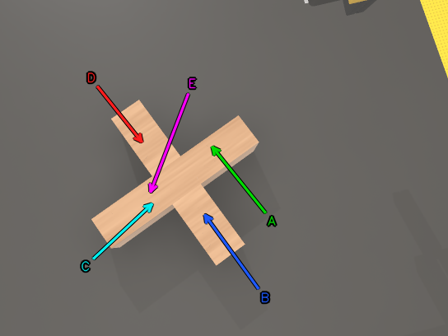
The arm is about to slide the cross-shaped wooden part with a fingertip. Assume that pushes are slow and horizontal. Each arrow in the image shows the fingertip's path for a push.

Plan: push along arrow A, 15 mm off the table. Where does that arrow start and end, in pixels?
From [265, 212] to [212, 147]

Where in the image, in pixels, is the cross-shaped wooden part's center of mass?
[177, 183]

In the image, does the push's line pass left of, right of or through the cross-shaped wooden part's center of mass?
Right of it

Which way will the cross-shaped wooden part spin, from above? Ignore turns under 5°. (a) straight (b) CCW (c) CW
b
